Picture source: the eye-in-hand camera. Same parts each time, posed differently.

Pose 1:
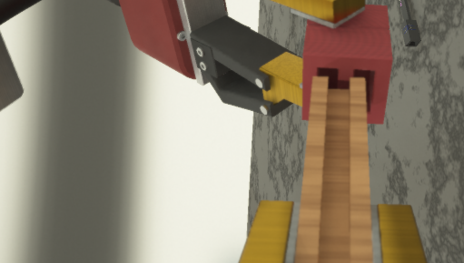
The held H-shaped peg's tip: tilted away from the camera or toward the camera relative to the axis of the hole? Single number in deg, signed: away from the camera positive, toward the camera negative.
3
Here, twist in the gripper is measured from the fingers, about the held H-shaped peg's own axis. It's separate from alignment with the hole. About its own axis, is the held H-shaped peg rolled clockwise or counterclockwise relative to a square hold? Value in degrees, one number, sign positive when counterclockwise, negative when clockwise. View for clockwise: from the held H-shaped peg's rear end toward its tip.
0
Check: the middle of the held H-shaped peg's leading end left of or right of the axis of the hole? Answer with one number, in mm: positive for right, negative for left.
-2

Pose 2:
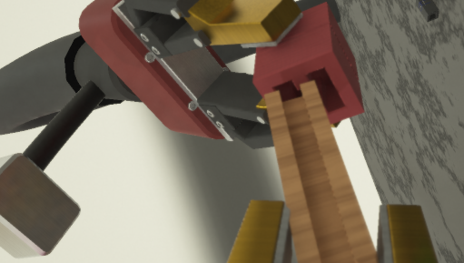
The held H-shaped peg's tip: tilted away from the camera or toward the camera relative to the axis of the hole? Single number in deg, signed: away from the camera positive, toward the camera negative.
4
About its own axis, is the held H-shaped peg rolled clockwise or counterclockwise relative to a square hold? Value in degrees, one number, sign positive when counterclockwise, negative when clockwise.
12
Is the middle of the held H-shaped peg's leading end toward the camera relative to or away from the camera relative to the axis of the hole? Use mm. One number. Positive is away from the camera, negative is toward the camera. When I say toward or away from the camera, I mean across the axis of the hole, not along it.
0
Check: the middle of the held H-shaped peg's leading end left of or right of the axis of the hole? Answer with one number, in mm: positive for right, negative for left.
-6
